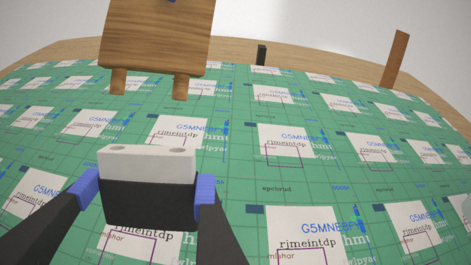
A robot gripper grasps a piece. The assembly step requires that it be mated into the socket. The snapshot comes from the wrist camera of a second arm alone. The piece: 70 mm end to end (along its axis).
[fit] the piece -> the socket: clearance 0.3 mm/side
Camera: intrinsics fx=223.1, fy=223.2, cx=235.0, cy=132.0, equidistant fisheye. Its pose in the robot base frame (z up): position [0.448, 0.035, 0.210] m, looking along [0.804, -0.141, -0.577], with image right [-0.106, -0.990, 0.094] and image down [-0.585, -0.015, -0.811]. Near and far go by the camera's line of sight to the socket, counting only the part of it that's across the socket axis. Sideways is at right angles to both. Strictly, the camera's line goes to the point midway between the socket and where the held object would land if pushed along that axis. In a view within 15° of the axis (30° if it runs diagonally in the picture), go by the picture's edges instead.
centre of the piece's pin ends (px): (147, 97)
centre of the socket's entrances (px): (146, 149)
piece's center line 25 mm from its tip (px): (154, 50)
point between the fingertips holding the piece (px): (164, 4)
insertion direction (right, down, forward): [-0.04, 0.98, 0.19]
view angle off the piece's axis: 89°
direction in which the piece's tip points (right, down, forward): [-0.13, 0.98, 0.13]
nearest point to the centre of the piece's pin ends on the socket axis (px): (144, 97)
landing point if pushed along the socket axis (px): (148, 146)
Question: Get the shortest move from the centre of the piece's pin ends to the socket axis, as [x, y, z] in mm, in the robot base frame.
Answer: [-4.1, 0.4, 1.9]
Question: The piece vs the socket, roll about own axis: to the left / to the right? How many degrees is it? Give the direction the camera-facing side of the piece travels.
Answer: 14° right
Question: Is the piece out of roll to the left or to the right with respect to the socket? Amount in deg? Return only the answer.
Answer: 14° right
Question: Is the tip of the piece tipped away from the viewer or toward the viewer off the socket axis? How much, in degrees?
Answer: 1° toward
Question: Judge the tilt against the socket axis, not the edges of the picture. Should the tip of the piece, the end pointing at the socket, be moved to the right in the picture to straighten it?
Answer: Yes
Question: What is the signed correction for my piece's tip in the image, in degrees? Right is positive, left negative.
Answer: 6°
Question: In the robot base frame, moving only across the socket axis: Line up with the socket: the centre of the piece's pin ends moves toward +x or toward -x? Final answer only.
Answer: -x
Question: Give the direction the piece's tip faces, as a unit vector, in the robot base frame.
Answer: [-0.46, 0.09, -0.88]
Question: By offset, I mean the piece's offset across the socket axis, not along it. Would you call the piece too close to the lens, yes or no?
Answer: No
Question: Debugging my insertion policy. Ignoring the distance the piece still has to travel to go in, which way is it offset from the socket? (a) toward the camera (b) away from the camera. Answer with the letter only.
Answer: b
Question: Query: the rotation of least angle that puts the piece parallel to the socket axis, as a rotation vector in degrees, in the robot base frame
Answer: [-5, -3, 2]
